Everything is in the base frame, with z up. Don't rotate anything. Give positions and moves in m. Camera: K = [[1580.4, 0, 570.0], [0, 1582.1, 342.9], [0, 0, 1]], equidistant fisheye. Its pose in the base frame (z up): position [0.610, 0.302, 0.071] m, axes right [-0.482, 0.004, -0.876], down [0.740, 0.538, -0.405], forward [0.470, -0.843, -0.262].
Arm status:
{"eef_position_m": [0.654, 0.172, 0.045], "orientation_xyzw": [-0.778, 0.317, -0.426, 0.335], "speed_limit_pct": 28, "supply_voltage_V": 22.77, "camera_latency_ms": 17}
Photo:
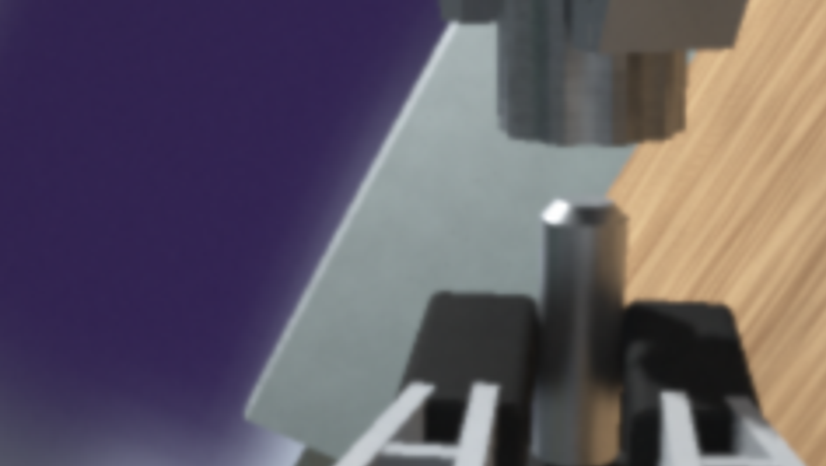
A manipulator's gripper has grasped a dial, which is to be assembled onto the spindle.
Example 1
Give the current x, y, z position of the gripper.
[0.654, 0.172, 0.045]
